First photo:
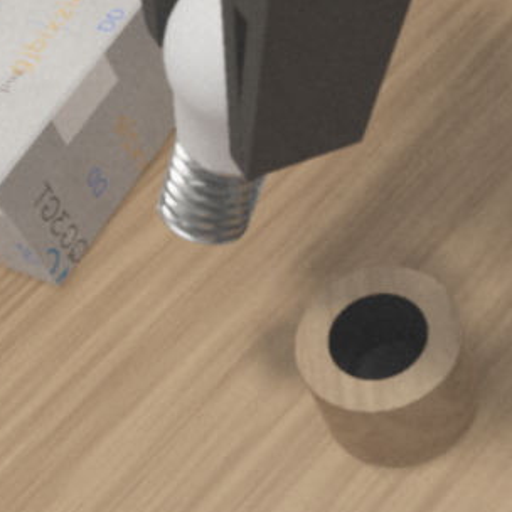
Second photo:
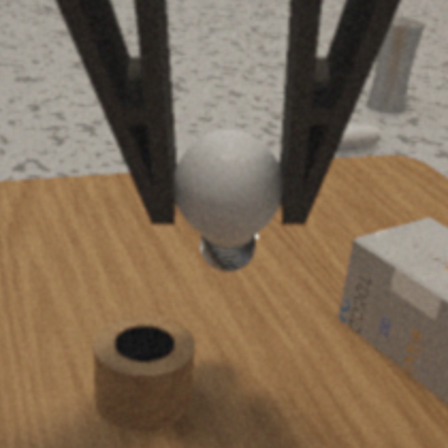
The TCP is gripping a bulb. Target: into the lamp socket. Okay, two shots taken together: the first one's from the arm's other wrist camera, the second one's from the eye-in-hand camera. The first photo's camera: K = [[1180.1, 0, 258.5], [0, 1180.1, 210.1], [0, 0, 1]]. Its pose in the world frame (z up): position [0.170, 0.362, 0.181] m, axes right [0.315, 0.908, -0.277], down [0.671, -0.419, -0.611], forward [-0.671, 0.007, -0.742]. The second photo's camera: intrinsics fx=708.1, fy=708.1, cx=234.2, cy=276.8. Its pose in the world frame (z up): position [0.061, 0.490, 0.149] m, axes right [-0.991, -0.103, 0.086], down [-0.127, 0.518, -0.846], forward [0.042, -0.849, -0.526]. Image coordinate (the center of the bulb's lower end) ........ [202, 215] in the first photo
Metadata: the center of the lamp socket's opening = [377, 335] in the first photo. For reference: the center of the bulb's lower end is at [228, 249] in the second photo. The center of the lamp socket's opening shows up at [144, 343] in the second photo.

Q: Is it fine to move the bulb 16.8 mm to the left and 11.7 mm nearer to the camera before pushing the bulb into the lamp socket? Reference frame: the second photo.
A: Not yet. Tilt the bulb's back end 4 degrees to the right and 33 degrees further from the camera, pivoting on its lower end. Then make that move, and slide it straight in.
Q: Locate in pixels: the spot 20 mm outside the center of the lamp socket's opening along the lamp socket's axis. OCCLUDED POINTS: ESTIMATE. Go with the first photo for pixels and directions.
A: [342, 243]
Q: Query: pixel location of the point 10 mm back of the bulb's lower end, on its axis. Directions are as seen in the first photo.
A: [222, 154]
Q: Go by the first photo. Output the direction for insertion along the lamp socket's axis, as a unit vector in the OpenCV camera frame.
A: [0.28, 0.61, 0.74]
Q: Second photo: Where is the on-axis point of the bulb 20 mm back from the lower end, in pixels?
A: [228, 200]
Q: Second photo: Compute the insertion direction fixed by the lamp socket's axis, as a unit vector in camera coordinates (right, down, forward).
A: [-0.09, 0.85, 0.53]
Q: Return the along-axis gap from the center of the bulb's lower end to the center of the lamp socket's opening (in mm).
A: 17.8 mm
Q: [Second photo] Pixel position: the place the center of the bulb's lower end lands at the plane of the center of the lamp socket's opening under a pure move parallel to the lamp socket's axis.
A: [222, 316]
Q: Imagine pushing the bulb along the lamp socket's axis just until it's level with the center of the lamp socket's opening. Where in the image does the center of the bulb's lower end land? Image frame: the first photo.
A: [243, 295]
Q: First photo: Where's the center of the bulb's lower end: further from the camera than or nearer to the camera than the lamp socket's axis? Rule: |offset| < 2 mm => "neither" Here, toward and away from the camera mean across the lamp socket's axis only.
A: Further
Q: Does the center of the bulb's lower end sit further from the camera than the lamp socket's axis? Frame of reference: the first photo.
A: Yes
